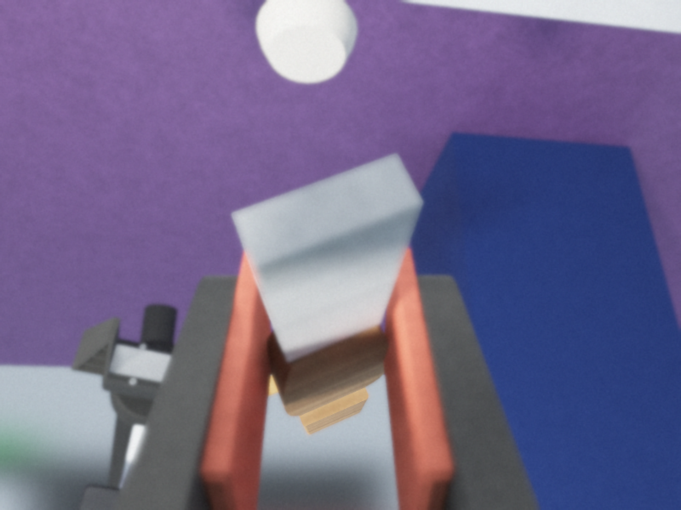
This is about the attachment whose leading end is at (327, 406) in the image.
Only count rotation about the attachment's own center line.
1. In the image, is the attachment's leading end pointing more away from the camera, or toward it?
Away

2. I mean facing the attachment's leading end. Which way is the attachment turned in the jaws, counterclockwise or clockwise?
Clockwise
